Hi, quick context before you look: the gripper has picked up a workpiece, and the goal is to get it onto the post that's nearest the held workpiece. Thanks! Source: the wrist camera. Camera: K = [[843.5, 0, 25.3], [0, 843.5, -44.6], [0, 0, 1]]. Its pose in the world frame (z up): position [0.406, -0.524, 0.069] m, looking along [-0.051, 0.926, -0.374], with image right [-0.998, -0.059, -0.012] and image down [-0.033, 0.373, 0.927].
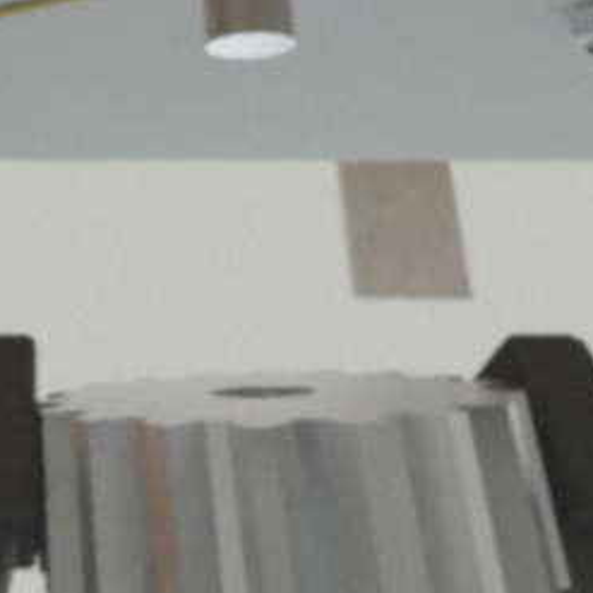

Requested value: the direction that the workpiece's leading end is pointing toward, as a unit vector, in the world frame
[0.06, 0.00, -1.00]
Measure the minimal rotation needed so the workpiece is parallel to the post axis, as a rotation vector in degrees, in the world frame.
[0, 3, 0]
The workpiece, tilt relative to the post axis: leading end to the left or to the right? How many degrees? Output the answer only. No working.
3.2° left
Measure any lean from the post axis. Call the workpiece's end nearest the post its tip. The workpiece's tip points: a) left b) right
a
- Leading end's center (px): (262, 391)
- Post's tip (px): (250, 46)
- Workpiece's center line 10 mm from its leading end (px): (275, 489)
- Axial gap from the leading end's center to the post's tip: 42.2 mm
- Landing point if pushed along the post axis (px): (233, 47)
